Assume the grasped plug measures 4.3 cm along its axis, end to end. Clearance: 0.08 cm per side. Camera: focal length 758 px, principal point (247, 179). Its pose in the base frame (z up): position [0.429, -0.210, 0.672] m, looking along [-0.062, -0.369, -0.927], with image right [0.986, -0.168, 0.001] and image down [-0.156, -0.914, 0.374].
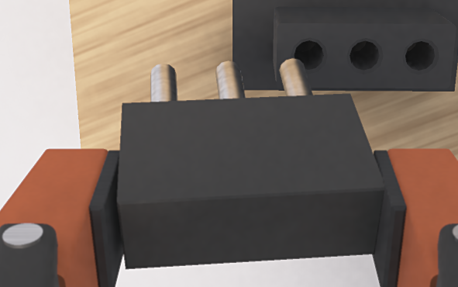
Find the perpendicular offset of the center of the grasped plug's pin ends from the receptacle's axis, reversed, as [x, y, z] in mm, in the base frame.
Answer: [28.1, -7.0, 0.0]
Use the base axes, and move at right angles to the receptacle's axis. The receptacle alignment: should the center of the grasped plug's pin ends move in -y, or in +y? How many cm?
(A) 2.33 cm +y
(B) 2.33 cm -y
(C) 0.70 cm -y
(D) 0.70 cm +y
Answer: C
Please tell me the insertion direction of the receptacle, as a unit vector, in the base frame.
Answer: [0.00, 0.00, -1.00]
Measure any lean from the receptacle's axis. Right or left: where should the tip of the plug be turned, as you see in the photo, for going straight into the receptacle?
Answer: right
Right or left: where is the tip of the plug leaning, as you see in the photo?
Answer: left
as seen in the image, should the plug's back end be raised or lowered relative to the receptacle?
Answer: it should be raised.
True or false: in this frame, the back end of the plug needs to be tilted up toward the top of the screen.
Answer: True
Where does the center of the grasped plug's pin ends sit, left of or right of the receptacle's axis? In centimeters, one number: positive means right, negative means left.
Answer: -2.88
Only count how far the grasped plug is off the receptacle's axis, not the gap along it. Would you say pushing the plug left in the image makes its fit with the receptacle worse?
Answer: Yes
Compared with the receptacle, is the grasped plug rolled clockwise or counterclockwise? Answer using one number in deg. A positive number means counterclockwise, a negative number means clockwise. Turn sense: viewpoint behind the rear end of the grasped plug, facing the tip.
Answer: 0
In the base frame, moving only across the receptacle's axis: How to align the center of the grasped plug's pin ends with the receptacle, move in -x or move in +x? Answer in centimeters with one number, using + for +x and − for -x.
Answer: 2.81
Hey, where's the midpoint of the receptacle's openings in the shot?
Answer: (364, 56)
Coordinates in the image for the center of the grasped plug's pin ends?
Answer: (228, 72)
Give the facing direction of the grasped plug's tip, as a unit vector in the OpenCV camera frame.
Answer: [-0.10, -0.63, 0.77]
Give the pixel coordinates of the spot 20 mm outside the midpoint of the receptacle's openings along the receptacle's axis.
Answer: (380, 79)
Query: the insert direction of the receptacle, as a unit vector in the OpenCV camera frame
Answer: [0.00, -0.37, 0.93]
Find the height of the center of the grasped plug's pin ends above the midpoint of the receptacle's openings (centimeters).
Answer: 2.26 cm
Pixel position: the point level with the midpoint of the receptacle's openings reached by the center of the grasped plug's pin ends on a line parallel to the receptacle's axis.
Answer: (230, 46)
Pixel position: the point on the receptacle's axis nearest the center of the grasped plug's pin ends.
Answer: (382, 83)
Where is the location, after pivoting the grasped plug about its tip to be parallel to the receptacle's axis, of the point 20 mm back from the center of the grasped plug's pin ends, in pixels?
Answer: (225, 102)
